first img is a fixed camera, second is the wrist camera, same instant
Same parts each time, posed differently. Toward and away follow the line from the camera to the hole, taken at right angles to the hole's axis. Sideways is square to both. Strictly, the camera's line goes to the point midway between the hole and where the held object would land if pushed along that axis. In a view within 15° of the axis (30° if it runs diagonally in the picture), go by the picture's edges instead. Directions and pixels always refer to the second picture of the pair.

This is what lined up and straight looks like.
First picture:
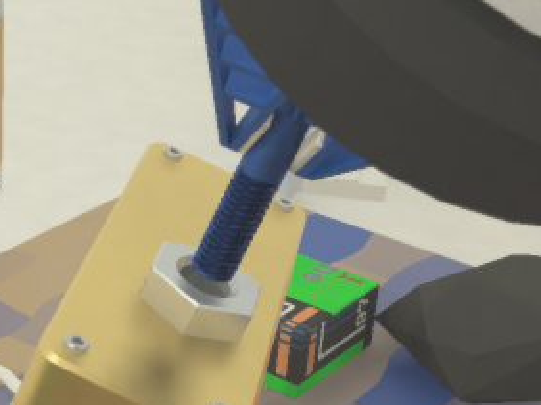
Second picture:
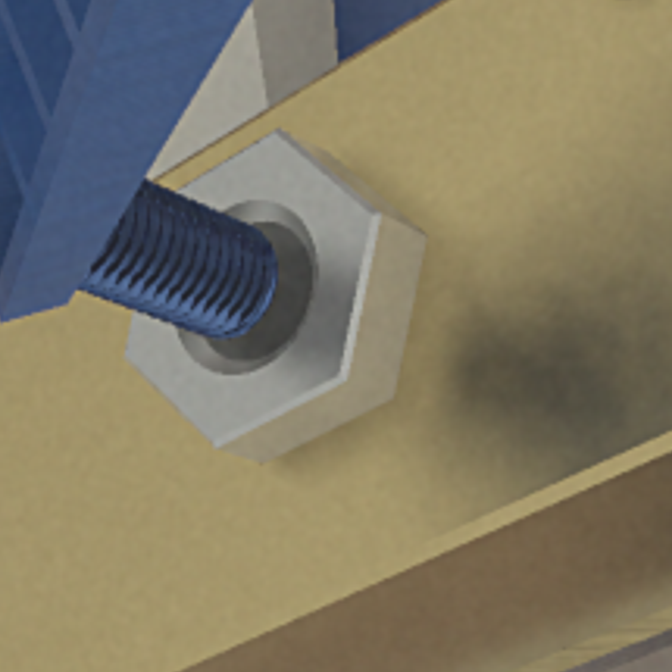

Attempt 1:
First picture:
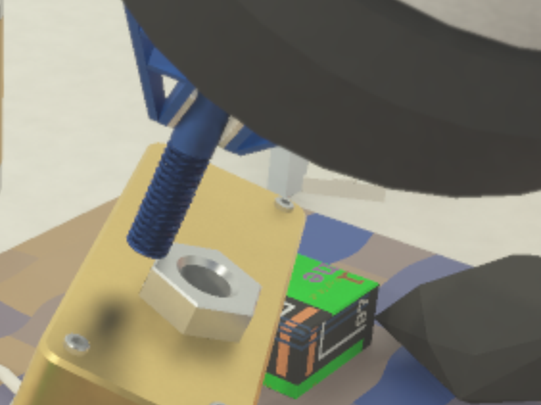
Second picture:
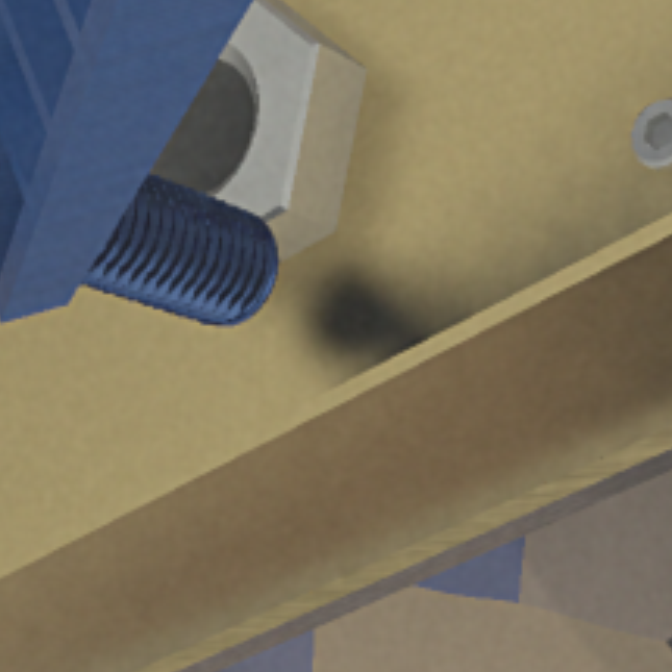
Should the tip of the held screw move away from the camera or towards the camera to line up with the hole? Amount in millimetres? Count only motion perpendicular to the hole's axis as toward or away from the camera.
9.0 mm away
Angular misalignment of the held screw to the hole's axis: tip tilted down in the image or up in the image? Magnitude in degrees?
1.0° up
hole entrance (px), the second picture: (187, 124)
